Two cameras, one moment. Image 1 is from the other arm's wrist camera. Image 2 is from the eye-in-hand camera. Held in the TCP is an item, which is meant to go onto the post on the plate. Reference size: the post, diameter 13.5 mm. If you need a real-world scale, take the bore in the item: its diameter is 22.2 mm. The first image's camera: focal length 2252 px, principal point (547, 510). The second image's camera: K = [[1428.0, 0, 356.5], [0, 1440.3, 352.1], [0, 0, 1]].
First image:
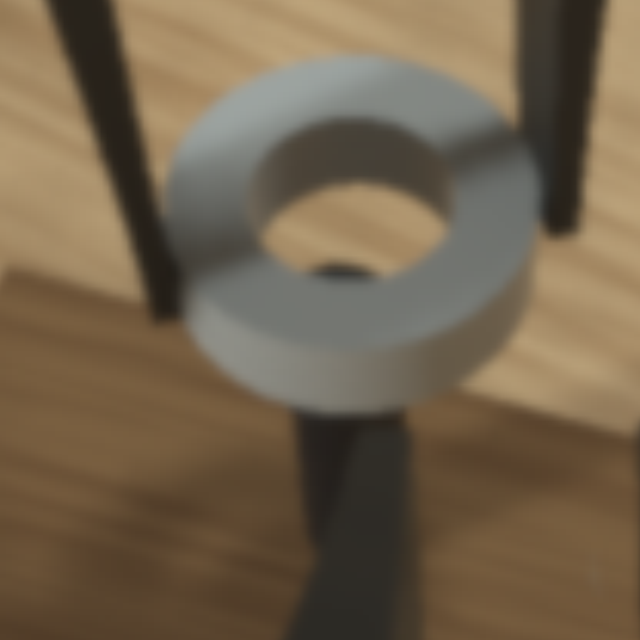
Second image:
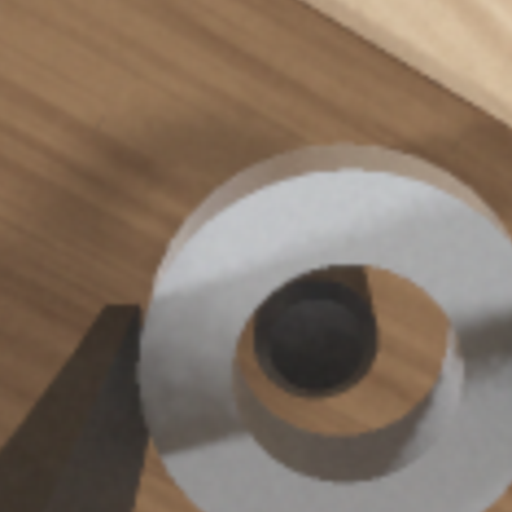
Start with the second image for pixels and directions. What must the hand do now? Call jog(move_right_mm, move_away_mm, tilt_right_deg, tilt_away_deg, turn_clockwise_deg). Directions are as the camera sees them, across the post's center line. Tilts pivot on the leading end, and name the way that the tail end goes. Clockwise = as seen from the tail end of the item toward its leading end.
jog(-2.7, 1.9, 0, 0, 0)
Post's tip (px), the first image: (339, 301)
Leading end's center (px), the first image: (356, 264)
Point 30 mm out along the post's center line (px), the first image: (324, 119)
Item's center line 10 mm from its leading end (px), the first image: (352, 206)
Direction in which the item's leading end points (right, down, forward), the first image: [-0.03, 0.52, 0.85]
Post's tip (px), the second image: (316, 345)
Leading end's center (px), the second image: (342, 335)
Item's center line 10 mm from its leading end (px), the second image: (347, 370)
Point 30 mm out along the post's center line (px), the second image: (328, 464)
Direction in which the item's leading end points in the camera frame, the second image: [-0.06, -0.34, 0.94]
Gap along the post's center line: 3.2 mm
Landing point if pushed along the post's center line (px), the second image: (340, 325)
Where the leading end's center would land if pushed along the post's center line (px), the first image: (357, 281)
